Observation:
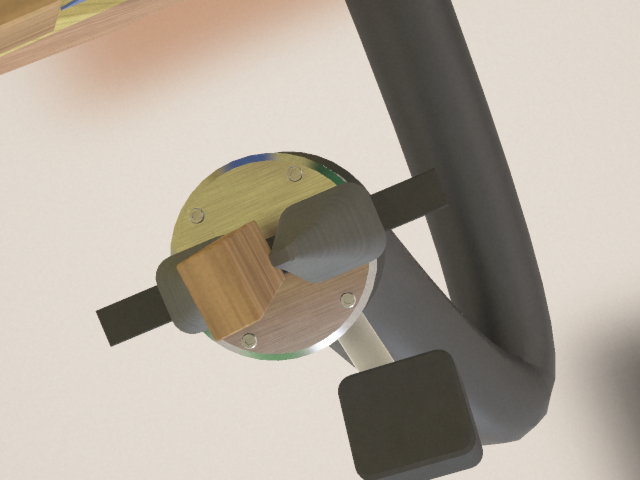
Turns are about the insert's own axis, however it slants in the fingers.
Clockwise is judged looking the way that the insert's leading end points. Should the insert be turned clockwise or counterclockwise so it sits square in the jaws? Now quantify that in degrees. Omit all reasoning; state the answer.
Counterclockwise, 5 deg

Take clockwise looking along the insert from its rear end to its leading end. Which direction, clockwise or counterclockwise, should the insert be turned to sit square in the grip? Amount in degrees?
Counterclockwise, 5 deg

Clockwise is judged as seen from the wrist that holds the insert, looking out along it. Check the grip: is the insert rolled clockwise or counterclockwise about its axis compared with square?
Clockwise

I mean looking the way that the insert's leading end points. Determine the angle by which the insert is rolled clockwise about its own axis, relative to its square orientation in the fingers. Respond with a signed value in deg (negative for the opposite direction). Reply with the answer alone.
+5
